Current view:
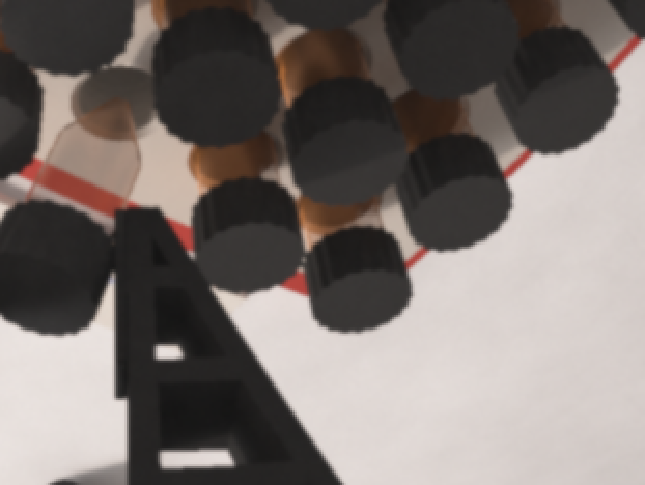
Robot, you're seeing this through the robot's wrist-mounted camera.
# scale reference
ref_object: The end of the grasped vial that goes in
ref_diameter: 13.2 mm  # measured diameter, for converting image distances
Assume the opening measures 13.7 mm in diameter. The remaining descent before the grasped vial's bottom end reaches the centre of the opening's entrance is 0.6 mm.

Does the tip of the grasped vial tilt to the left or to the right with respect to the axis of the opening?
Right

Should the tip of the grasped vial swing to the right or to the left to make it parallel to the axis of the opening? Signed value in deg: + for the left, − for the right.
15.6

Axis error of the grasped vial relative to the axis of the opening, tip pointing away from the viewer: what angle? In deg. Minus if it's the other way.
-0.3
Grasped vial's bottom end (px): (119, 105)
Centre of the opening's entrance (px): (121, 104)
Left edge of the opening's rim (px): (77, 103)
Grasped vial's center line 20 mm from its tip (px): (81, 191)
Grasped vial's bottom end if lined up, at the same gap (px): (121, 106)
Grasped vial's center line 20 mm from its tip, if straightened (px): (119, 194)
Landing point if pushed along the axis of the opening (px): (119, 103)
